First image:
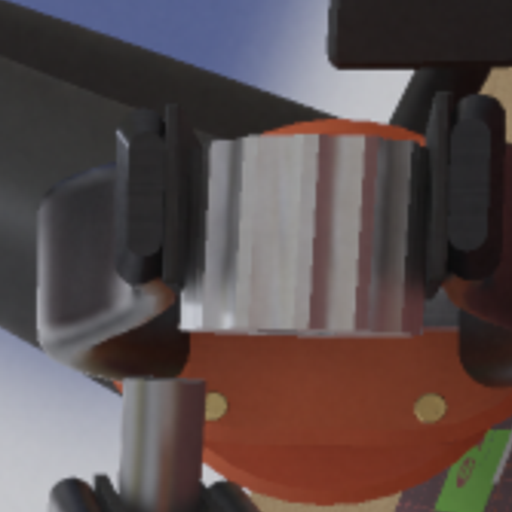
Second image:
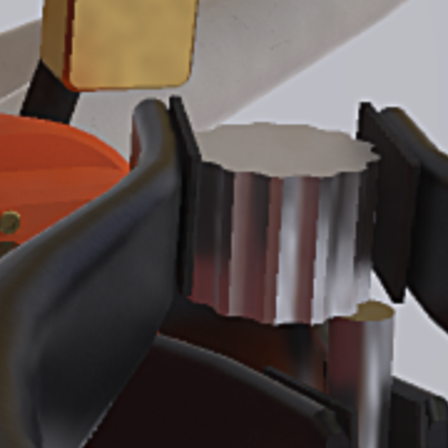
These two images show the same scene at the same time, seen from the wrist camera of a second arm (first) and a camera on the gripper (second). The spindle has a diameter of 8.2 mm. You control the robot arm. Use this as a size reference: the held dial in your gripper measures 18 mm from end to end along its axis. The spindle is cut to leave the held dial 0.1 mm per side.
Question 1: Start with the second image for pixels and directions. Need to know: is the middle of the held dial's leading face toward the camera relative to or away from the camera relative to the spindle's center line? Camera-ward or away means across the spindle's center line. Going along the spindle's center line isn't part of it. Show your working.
The second image: leading end at (272, 286), spindle at (362, 309)
The first image: leading end at (298, 332), spindle at (165, 379)
Let g be the gap along the axis, d the offset away from the second image's camera, and s the offset to the right in the second image
s ≈ -11.1 mm
In the second image it looks 2.0 mm out along the axis: 0.94 g + 0.35 d + 0.01 s = 2.0
In the first image it looks 5.2 mm out along the axis: 1.0 g - 0.04 d + 0.01 s = 5.2
Solving: g = 5.0 mm, d = -7.4 mm
Final answer: toward

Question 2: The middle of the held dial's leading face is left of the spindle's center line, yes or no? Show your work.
Leading end at (272, 286), spindle at (362, 309)
Gap along the axis ≈ 5.0 mm
Pushed straight on, it lands at (271, 323)
Its miss has a component of 89.9 px left
Scale that way ≈ 8.1 px/mm
Offset = 89.9 / 8.1 = 11.1 mm
Final answer: yes

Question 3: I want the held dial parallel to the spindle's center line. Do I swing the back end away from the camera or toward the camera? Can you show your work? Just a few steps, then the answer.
If it were straight, the held dial would be seen about 70° from end-on
It's seen about 68° from end-on
Its back end leans 70 - 68 = 2° toward the camera, so its leading end points away from the camera
Final answer: away

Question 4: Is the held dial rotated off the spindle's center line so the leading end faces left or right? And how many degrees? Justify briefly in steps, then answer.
Leading end at (272, 286)
10 mm back along its center line: (277, 210)
If it were straight, that would be at (275, 209)
The difference has a component of 1.8 px right
At about 8.31 px/mm, that's 1.8 / 8.31 = 0.2 mm
Its back end leans asin(0.2 / 10) = 1° that way, so its leading end points left
Final answer: 1° left
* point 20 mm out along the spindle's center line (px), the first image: (176, 175)
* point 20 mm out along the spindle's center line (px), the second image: (369, 159)
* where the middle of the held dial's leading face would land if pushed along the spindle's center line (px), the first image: (295, 382)
